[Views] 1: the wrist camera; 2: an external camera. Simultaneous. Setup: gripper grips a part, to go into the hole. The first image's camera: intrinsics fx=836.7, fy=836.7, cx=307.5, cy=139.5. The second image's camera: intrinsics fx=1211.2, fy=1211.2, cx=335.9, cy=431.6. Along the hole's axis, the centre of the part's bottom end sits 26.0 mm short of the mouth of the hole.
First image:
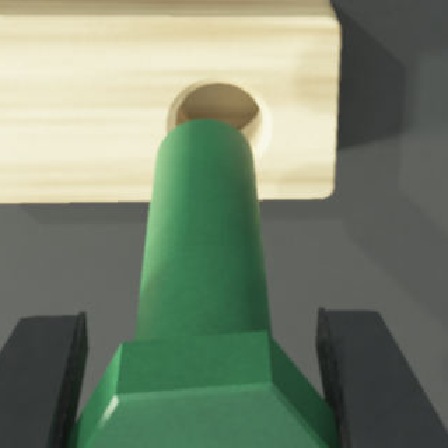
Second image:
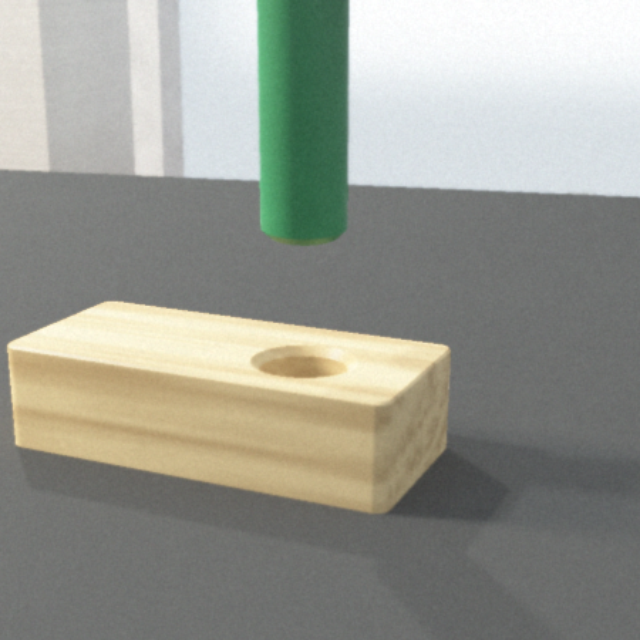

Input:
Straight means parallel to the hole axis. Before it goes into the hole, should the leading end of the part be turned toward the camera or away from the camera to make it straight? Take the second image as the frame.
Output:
toward

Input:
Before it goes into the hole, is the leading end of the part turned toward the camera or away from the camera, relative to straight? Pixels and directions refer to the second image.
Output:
away
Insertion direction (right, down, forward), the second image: [-0.02, 0.93, 0.36]
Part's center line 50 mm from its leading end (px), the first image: [204, 338]
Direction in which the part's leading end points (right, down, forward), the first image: [-0.10, -0.46, 0.88]
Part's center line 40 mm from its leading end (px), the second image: [303, 36]
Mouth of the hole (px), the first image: [219, 127]

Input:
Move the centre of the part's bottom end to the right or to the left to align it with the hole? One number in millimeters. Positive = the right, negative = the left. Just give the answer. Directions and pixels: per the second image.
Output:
+0.2
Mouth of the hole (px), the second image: [304, 361]
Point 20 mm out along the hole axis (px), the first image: [217, 166]
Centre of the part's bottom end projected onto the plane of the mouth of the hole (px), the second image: [303, 354]
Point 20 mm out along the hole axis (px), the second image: [304, 269]
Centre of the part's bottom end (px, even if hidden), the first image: [205, 158]

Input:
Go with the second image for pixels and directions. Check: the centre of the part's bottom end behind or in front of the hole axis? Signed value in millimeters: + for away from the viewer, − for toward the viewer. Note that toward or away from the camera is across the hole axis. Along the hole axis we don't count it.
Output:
+5.0

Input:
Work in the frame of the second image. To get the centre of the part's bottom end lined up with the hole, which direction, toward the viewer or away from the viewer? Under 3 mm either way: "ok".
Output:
Toward
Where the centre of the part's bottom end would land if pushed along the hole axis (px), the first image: [209, 108]
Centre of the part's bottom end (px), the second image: [304, 235]
